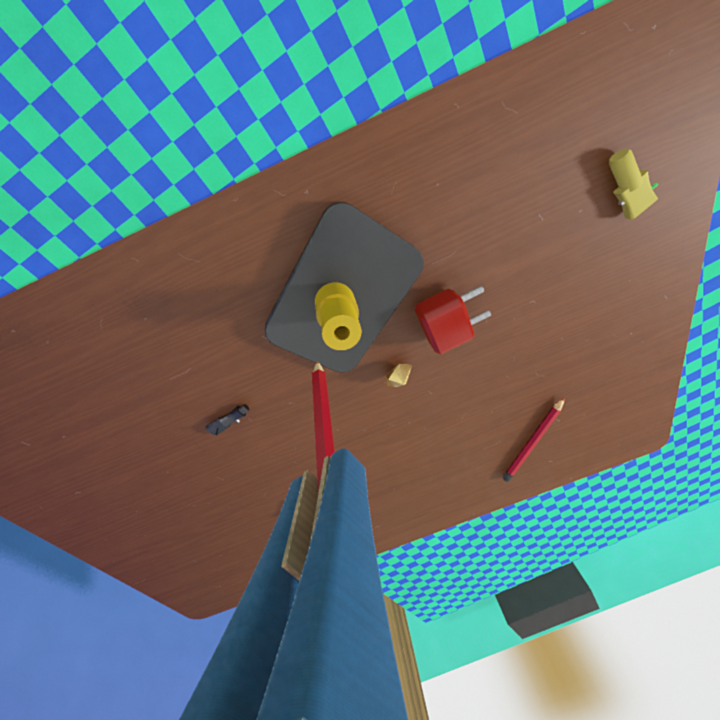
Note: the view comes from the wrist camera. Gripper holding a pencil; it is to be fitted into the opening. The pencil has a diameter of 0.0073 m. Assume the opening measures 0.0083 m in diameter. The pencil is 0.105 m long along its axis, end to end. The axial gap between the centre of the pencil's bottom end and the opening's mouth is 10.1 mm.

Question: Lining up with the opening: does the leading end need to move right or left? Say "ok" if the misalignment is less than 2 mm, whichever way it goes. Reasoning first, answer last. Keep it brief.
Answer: Leading end at (317, 361), opening at (341, 333)
Gap along the axis ≈ 10.1 mm
Pushed straight in, it lands at (316, 351)
Its miss has a component of 27.7 px left
Scale that way ≈ 1.96 px/mm
Offset = 27.7 / 1.96 = 14.1 mm
=> Right
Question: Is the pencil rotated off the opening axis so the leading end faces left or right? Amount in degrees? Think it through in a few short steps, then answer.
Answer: Leading end at (317, 361)
50 mm back along its center line: (323, 433)
If it were straight, that would be at (323, 433)
The difference has a component of 0.0 px left
At about 2.72 px/mm, that's 0.0 / 2.72 = 0.0 mm
Its rear end leans asin(0.0 / 50) = 0° that way
=> 0°
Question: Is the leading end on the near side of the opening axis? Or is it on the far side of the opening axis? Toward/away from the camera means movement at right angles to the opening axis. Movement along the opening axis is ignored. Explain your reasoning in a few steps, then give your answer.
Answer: Leading end at (317, 361), opening at (341, 333)
Gap along the axis ≈ 10.1 mm
Pushed straight in, it lands at (316, 351)
Its miss has a component of 14.5 px to the far side
Scale that way ≈ 1.71 px/mm
Offset = 14.5 / 1.71 = 8.5 mm
=> Far side
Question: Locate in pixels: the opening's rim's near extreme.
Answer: (341, 325)
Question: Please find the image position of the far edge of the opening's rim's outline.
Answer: (342, 340)
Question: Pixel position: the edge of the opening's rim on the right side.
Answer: (349, 332)
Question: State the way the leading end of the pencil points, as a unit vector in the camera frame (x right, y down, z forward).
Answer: [-0.15, -0.53, 0.84]
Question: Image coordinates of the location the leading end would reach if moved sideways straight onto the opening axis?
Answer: (344, 342)
